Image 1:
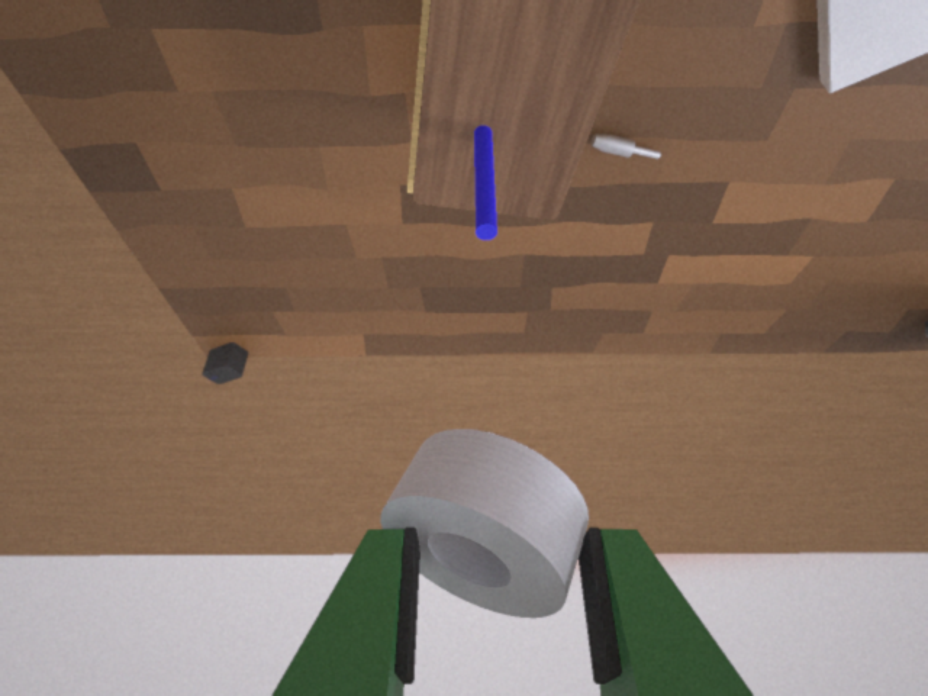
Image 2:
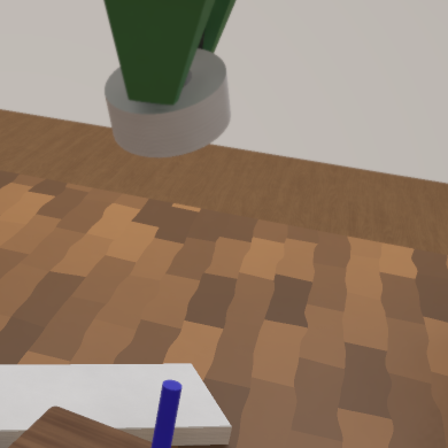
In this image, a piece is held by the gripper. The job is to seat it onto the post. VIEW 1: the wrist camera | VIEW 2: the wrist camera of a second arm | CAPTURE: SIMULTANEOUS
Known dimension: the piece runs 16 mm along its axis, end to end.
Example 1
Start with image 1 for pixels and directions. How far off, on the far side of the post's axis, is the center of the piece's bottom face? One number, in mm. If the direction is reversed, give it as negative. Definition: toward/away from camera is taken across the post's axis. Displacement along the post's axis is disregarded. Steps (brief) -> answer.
Image 1: leading end at [499, 491], post at [486, 232]
Image 2: leading end at [171, 122], post at [172, 384]
Let g be the gap along the axis, d the offset away from image 1's camera, and s the offset to the right in image 1
s ≈ 0.8 mm
In image 1 it looks 53.7 mm out along the axis: 0.68 g + 0.74 d = 53.7
In image 2 it looks -15.4 mm across the axis (right is positive): 1.0 d + 0.05 s = -15.4
Solving: g = 95.8 mm, d = -15.4 mm
So: -15.4
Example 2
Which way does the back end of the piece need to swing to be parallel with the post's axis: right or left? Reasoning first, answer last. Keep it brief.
Leading end at [499, 491]
10 mm back along its center line: [481, 531]
If it were straight, that would be at [500, 539]
The difference has a component of 19.4 px left
At about 5.0 px/mm, that's 19.4 / 5.0 = 3.9 mm
Its back end leans asin(3.9 / 10) = 23° that way, so its leading end points right
So: right
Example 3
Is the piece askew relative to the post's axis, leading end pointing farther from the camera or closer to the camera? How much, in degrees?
farther, 13 degrees
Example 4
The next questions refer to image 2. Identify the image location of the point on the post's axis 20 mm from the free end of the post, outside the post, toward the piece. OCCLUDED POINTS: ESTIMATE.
[180, 337]
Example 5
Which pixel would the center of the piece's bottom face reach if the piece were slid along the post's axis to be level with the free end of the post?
[131, 374]
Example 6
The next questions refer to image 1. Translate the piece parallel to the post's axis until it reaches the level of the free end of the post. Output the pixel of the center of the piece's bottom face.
[487, 195]
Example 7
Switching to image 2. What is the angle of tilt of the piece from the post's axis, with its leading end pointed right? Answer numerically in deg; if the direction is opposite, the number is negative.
14
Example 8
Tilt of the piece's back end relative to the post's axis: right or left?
left
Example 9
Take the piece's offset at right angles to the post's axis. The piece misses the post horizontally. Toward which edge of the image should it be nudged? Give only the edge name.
right
